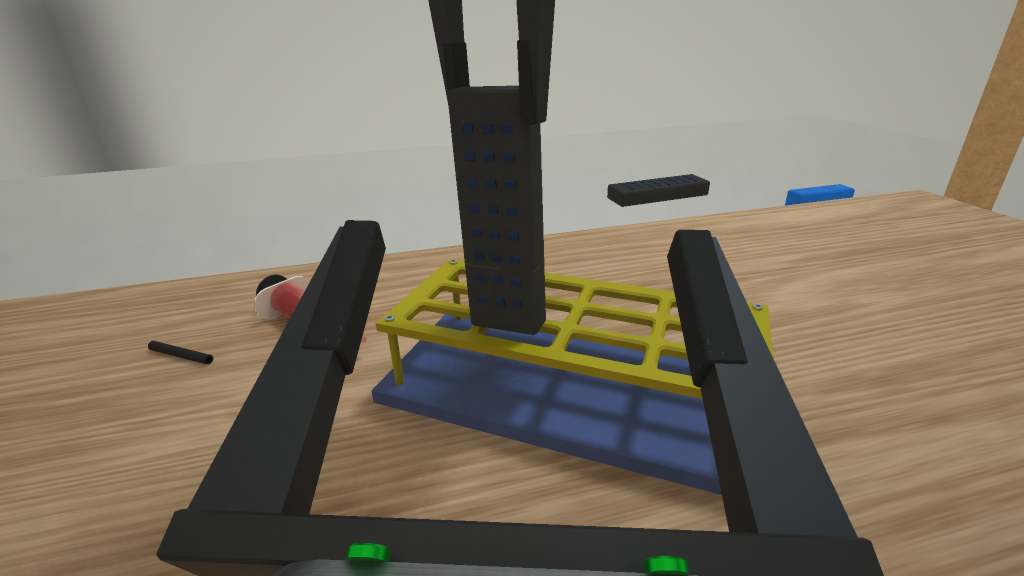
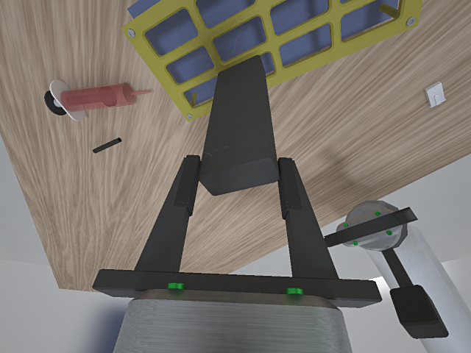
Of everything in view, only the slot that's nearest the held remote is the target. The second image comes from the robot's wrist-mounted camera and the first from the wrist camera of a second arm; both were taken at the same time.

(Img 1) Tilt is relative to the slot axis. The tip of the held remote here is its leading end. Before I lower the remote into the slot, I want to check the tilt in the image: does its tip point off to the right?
Yes
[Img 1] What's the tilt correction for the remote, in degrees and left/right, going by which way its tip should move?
2° left
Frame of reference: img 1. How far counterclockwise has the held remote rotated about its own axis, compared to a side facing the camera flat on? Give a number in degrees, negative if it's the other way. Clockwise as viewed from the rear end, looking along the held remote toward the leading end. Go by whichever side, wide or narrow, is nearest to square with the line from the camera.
-24
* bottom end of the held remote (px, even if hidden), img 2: [241, 73]
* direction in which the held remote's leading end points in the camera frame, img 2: [0.04, -0.78, 0.63]
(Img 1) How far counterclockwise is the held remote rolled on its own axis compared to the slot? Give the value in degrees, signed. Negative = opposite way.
0
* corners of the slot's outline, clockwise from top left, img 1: [492, 315], [559, 327], [549, 346], [478, 332]
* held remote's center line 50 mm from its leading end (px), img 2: [240, 105]
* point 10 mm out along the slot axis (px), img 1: [519, 313]
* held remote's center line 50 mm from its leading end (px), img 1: [502, 233]
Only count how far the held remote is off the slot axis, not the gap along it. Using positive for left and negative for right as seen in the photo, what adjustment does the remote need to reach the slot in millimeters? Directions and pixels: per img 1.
-5.6 mm
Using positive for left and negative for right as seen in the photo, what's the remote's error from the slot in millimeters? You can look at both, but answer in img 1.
+5.6 mm
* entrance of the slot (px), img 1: [519, 330]
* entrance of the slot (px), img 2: [251, 73]
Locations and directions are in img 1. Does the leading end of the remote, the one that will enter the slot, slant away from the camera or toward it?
toward
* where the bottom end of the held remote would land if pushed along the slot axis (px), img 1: [508, 324]
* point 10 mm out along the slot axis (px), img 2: [251, 78]
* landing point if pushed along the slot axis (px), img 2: [241, 73]
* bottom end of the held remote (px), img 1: [508, 322]
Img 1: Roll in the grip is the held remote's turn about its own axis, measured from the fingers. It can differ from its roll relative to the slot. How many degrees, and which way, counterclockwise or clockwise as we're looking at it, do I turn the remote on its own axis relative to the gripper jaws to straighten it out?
24 degrees clockwise
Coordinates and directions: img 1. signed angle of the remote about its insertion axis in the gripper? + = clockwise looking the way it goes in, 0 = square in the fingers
-24°
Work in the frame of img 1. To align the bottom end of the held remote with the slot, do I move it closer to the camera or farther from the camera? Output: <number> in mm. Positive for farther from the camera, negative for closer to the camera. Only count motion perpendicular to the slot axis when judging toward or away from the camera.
-6.0
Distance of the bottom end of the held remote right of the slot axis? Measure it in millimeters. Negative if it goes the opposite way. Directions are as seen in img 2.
-8.1
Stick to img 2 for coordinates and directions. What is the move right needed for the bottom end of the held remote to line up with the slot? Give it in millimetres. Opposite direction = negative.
8.1
